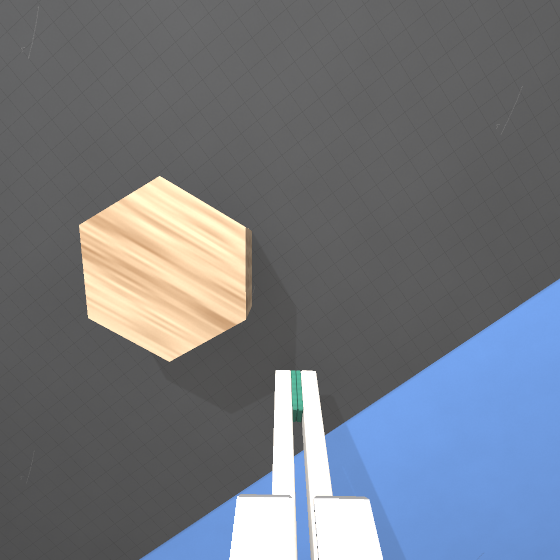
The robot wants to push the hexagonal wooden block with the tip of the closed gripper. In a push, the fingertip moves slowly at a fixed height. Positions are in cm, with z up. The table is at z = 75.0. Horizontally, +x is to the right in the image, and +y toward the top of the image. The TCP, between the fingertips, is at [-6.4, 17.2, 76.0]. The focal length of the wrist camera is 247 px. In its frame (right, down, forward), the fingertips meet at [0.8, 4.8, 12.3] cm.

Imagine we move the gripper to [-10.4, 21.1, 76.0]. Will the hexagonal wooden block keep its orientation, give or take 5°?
Yes.

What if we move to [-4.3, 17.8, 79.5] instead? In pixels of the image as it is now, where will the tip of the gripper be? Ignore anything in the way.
[359, 411]

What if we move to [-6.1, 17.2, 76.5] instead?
[301, 382]
